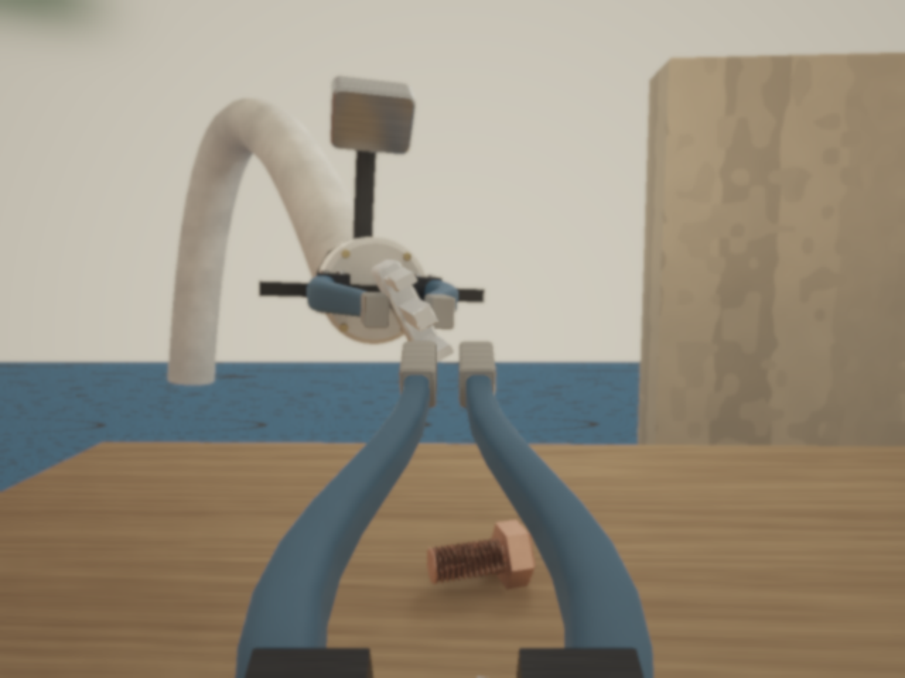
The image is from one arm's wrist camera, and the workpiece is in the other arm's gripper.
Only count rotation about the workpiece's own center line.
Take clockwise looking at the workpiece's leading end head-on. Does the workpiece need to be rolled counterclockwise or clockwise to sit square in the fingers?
Clockwise

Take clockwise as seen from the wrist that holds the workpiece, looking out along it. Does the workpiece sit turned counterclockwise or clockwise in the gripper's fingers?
Clockwise

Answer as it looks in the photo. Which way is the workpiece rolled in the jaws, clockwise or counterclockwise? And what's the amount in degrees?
Counterclockwise, 30°
